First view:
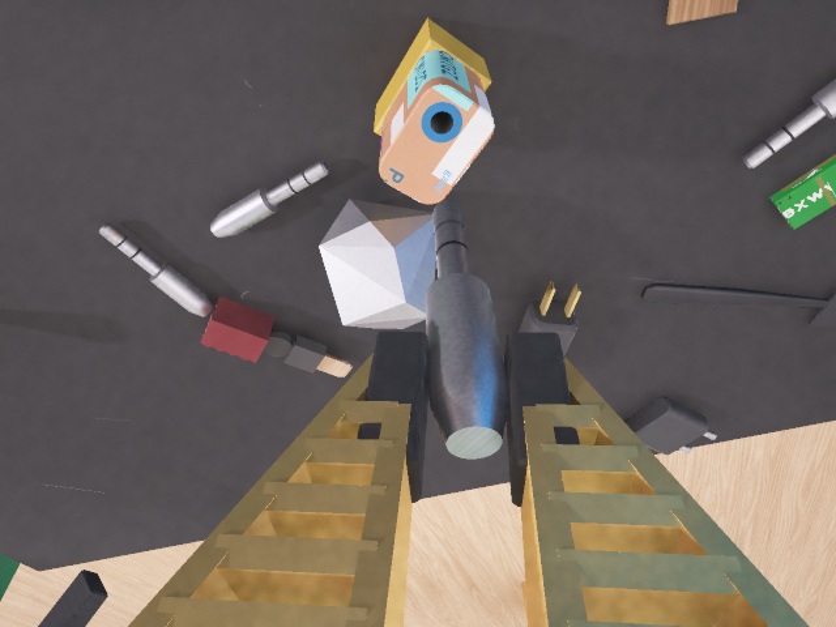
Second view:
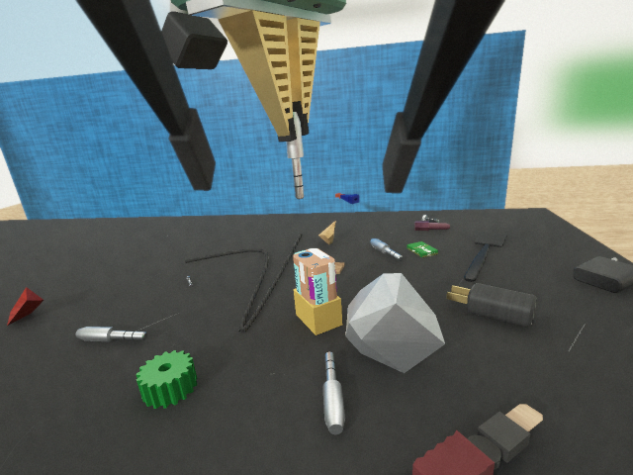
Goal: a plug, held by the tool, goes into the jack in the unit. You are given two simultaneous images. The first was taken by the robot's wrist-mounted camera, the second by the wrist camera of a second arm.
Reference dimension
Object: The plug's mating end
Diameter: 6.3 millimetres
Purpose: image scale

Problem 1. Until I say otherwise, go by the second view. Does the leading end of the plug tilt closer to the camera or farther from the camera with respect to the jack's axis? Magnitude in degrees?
0°
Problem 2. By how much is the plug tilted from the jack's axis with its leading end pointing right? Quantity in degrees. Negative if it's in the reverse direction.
1
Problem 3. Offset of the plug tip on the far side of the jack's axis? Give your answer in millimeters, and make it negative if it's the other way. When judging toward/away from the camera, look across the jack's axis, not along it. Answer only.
-1
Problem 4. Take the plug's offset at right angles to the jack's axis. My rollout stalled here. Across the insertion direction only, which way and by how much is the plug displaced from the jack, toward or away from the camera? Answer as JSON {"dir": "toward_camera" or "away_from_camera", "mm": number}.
{"dir": "toward_camera", "mm": 1}
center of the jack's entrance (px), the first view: [441, 122]
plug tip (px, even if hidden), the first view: [447, 210]
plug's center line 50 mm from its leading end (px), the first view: [467, 386]
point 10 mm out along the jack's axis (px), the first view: [443, 138]
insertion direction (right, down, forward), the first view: [-0.02, -0.68, 0.73]
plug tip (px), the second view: [300, 198]
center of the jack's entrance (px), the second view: [305, 254]
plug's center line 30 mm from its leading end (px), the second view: [295, 157]
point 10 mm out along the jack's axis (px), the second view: [304, 243]
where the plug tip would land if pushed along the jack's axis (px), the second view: [305, 255]
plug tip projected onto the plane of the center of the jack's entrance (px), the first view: [437, 124]
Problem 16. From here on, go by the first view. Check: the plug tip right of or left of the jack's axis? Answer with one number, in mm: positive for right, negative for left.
-1
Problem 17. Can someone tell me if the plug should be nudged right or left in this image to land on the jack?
It should be nudged right.
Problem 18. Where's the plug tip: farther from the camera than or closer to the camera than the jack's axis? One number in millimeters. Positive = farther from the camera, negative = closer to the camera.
0
